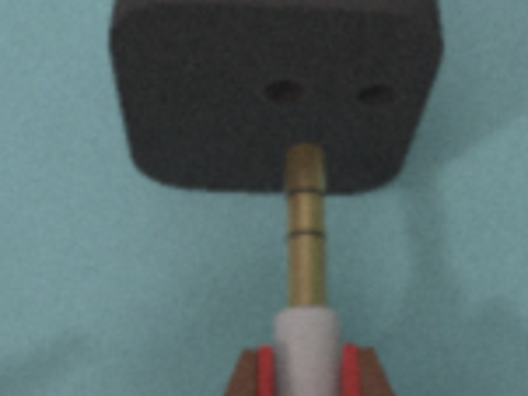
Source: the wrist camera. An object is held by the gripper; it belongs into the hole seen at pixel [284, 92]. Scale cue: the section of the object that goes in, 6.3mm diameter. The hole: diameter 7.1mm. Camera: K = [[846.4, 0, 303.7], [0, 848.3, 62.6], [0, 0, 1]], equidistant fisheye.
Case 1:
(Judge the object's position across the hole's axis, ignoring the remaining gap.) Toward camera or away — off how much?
4.6 mm away from the camera.

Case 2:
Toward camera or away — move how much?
4.6 mm toward the camera.

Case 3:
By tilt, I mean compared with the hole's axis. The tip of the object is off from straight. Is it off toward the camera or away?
away

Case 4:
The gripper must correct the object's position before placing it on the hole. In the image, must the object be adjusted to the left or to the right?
To the left

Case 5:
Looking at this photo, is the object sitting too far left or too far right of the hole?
It's sitting too far right.
